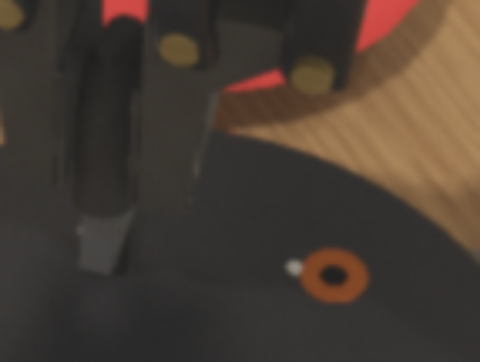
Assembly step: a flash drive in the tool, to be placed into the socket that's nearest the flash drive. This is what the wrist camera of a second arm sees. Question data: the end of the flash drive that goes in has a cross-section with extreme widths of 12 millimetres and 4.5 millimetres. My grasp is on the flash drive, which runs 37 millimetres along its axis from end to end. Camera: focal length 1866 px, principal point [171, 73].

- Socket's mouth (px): [122, 239]
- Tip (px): [106, 241]
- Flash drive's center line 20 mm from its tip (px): [113, 137]
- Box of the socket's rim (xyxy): [94, 202, 150, 277]
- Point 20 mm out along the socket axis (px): [123, 140]
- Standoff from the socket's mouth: 0.6 mm
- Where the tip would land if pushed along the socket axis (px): [106, 244]
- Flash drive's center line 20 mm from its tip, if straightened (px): [105, 142]
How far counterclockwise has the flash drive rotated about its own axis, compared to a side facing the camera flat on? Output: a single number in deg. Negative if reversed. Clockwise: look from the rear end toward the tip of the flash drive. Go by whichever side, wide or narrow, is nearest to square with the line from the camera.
-11.7
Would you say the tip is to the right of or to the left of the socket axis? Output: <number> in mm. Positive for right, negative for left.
-2.3
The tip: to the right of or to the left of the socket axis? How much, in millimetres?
2.3 mm left
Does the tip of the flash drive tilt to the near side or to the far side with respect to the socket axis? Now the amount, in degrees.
3.1 degrees to the near side
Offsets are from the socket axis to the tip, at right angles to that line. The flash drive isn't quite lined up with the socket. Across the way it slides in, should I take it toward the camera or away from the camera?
away
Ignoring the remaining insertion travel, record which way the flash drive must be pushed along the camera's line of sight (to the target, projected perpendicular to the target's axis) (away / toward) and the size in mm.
Away, 0.9 mm
